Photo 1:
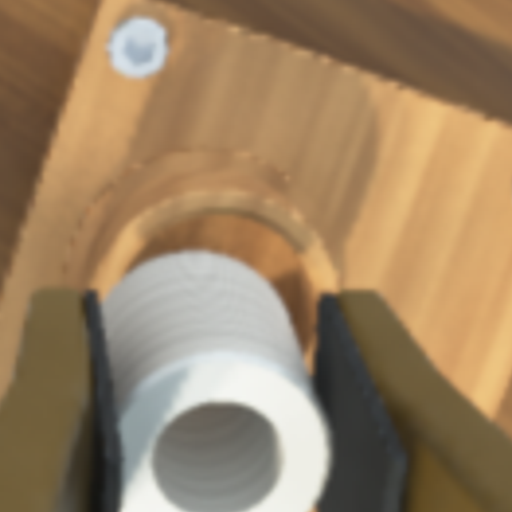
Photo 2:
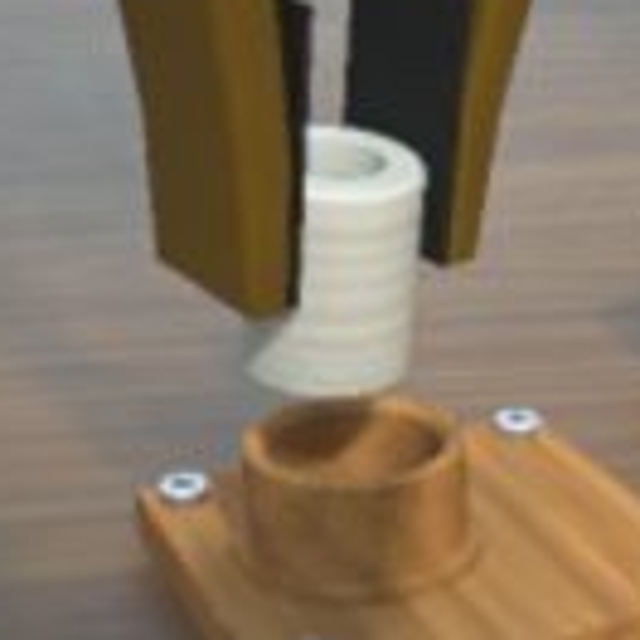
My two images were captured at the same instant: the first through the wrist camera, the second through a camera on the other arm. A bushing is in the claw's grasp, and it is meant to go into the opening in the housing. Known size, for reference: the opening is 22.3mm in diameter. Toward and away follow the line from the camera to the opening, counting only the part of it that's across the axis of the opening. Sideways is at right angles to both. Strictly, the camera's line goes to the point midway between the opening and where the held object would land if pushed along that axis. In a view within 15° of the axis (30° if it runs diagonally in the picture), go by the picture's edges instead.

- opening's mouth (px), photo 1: (216, 317)
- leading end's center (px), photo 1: (189, 347)
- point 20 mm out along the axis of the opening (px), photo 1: (240, 370)
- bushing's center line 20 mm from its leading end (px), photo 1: (212, 436)
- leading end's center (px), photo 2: (323, 354)
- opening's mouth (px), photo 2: (354, 437)
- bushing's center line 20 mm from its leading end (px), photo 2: (331, 198)
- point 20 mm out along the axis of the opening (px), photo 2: (347, 284)
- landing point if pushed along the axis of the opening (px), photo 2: (327, 446)
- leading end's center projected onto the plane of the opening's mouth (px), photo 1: (178, 316)

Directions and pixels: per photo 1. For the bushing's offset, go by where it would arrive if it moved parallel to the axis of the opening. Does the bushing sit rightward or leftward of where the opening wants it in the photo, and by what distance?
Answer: Leftward, 3.8 mm

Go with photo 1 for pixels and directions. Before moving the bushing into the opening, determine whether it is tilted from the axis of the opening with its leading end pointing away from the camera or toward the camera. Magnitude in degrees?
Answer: toward, 7.8°

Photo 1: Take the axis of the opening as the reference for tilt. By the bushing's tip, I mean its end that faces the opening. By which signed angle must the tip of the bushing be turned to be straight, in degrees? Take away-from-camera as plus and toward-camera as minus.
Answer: +7.8°

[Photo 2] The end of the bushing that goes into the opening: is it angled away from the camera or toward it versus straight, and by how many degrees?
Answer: Away from the camera, 6.2°

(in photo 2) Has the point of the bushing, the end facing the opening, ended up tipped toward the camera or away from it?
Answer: Away from it
